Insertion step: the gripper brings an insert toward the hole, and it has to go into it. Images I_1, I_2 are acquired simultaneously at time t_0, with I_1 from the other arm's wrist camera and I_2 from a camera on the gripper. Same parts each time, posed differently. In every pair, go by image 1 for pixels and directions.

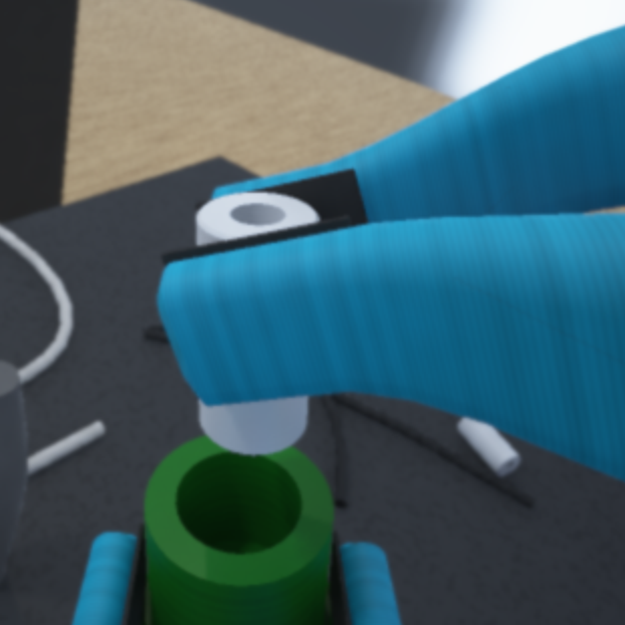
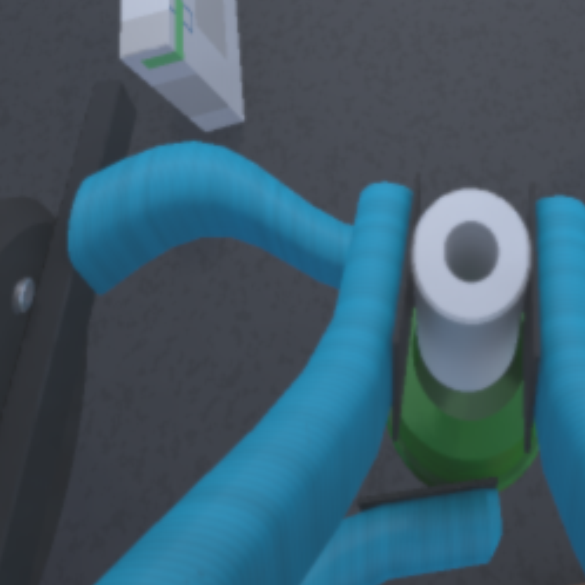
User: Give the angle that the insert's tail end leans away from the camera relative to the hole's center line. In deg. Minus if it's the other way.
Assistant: 0
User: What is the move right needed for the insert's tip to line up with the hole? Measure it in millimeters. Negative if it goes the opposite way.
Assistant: -2
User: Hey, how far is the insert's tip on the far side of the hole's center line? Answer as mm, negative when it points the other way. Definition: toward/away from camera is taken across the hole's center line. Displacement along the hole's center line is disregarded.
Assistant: -1
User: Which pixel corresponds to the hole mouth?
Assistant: (238, 498)
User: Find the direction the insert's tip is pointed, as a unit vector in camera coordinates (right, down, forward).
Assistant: [0.00, 0.93, 0.37]

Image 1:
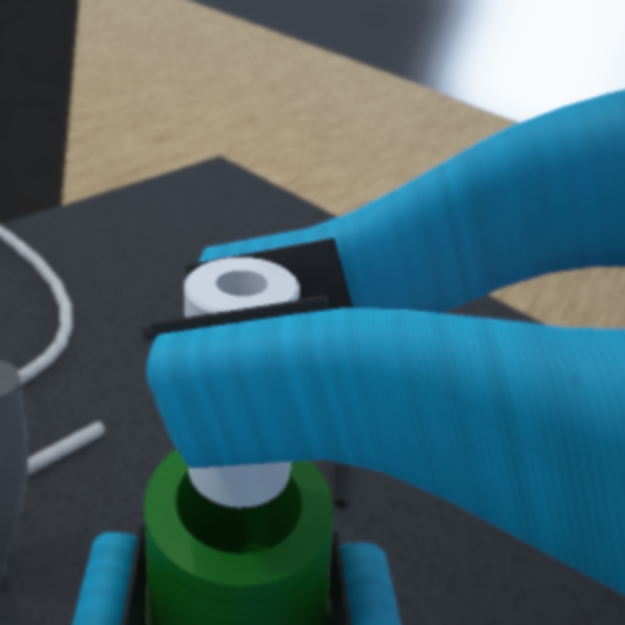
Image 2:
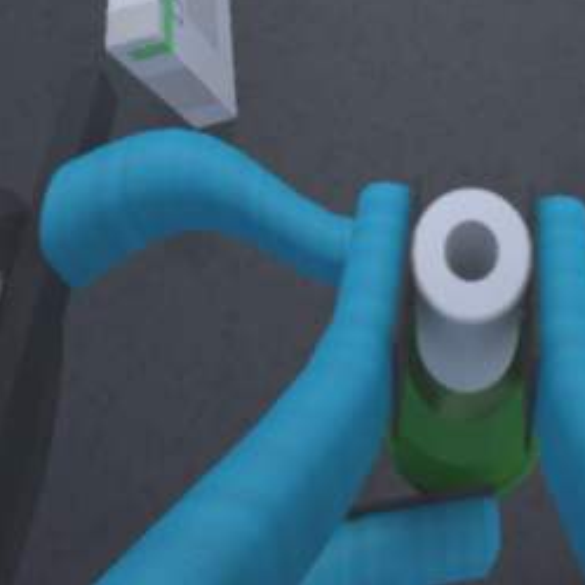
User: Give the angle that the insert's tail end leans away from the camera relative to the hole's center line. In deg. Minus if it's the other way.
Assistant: 0
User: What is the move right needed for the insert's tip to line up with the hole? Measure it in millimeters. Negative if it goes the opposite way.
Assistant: 0
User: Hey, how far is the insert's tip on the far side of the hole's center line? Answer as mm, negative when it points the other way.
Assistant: 0
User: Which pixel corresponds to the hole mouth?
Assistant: (238, 498)
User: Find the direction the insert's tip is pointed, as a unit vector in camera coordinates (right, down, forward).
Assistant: [0.00, 0.93, 0.37]

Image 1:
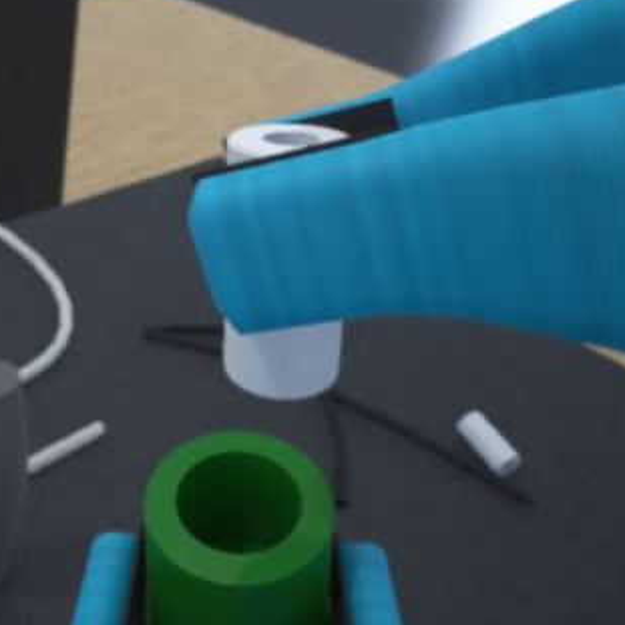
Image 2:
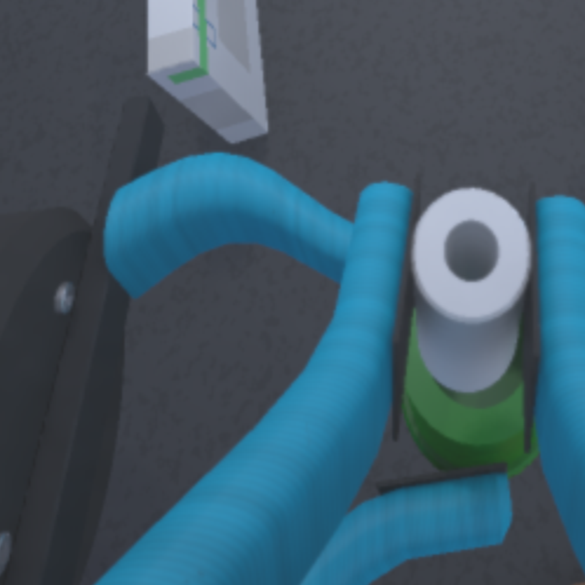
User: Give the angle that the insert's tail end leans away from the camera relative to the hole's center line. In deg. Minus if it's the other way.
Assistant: 2
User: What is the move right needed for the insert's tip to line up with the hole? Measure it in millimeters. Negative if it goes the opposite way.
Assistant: -5
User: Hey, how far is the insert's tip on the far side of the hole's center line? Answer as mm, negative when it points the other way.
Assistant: -2
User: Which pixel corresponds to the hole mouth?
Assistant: (238, 498)
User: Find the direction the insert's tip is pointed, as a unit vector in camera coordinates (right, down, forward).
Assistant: [0.00, 0.94, 0.34]

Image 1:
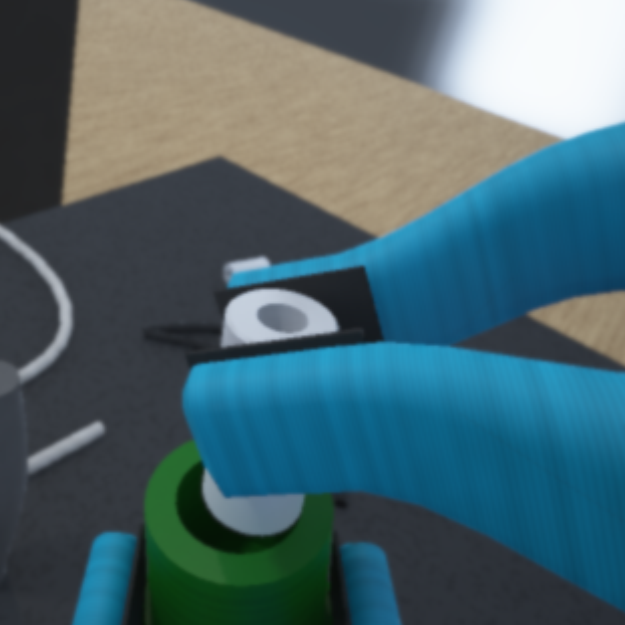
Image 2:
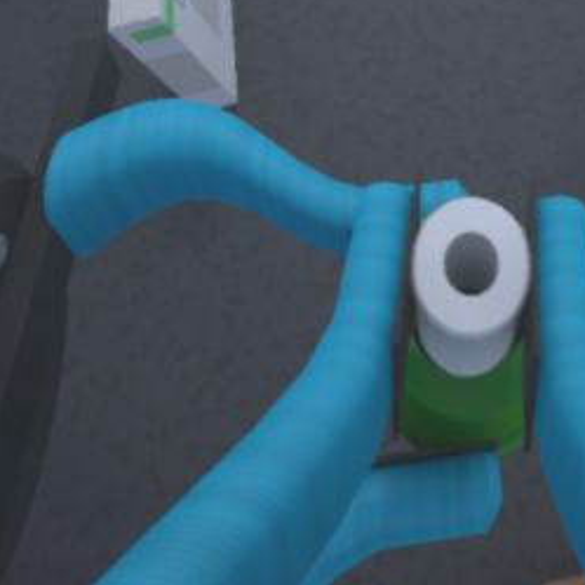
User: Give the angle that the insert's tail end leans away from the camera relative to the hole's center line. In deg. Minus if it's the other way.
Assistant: -1
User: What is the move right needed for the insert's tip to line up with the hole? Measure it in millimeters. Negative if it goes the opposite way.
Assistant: -2
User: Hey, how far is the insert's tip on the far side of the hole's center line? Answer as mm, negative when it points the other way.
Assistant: 0
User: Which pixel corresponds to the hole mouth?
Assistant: (238, 498)
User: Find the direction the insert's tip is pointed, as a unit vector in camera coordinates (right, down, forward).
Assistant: [-0.10, 0.92, 0.38]

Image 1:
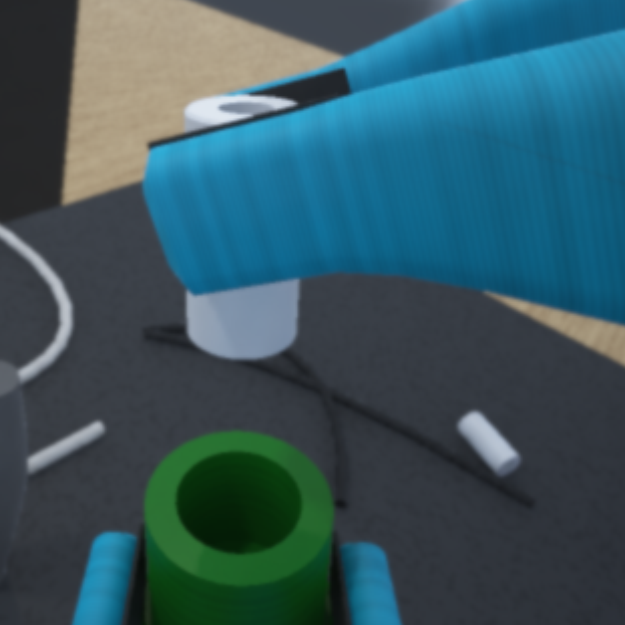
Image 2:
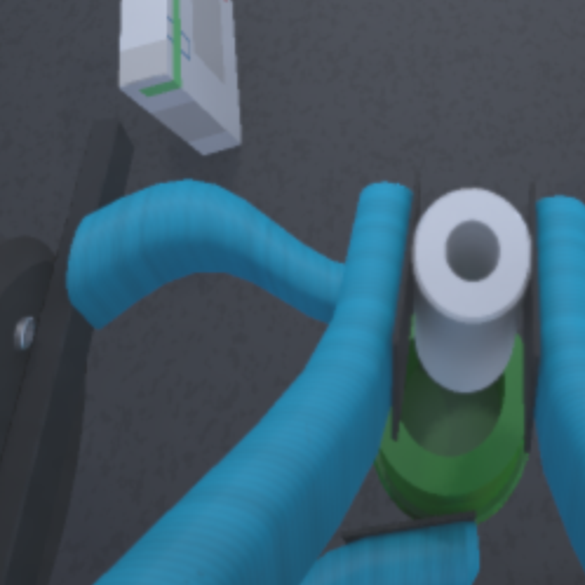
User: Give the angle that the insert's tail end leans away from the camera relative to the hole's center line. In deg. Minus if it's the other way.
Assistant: 1
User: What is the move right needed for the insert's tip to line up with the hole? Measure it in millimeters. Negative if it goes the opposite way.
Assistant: 0
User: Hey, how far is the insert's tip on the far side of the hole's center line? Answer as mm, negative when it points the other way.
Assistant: 2
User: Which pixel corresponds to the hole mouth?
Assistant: (238, 498)
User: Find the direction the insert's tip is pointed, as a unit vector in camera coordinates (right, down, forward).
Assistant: [0.00, 0.94, 0.35]

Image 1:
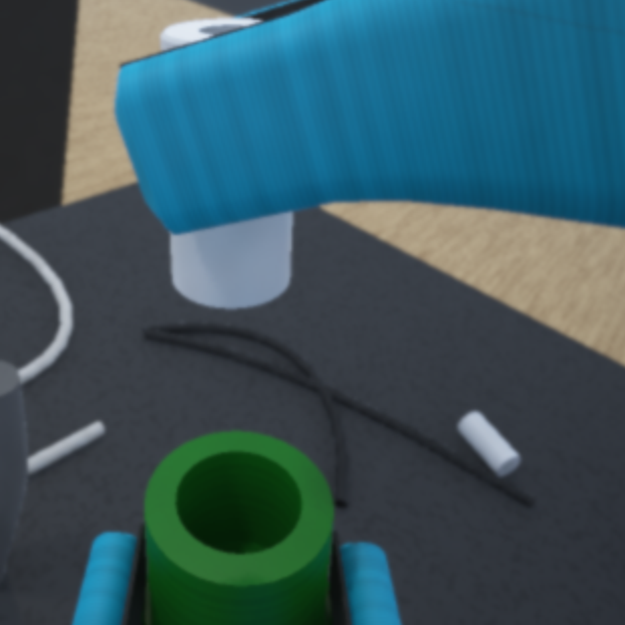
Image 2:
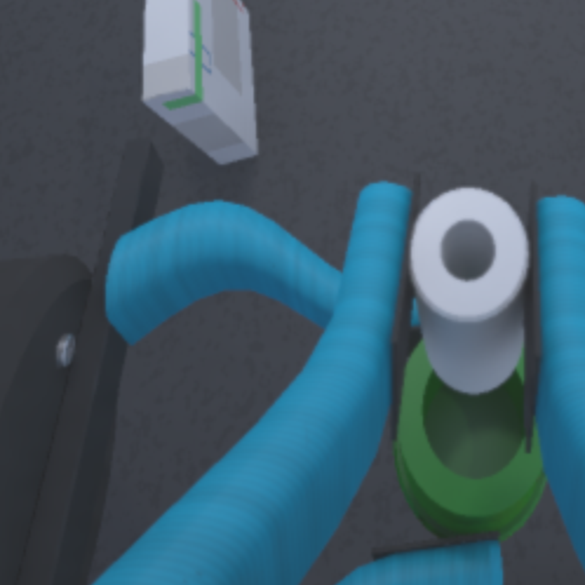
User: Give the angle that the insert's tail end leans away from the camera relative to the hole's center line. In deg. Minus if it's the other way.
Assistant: -3
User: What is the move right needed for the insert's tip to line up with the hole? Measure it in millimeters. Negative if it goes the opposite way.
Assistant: 1
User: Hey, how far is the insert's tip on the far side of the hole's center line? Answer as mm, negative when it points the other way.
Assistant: -1
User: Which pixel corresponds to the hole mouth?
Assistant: (238, 498)
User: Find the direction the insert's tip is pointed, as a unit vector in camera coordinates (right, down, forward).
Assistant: [0.02, 0.91, 0.41]
